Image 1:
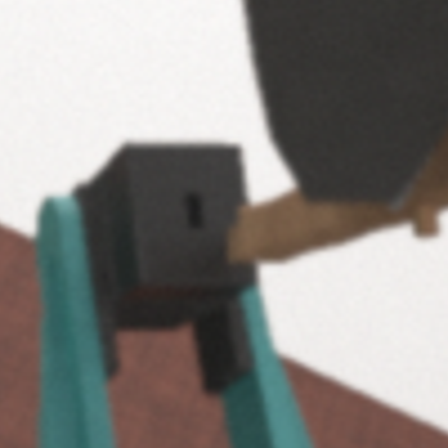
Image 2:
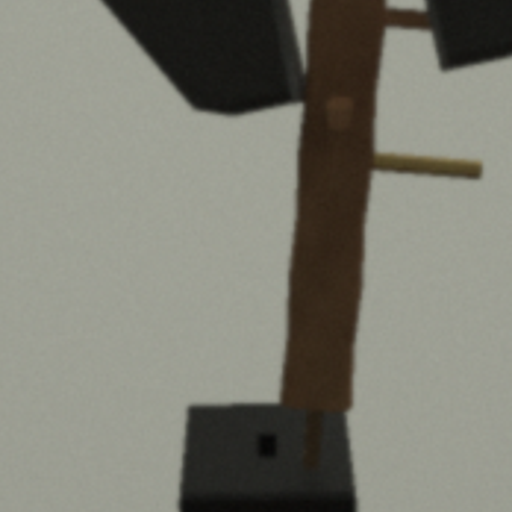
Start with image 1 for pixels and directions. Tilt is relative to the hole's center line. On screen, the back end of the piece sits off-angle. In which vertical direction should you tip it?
Up
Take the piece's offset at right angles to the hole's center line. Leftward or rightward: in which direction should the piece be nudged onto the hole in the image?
Leftward
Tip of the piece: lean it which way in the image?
Right
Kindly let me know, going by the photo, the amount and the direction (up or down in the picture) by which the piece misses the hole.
Down, 4 mm
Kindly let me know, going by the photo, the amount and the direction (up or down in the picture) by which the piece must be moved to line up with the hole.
Up, 4 mm
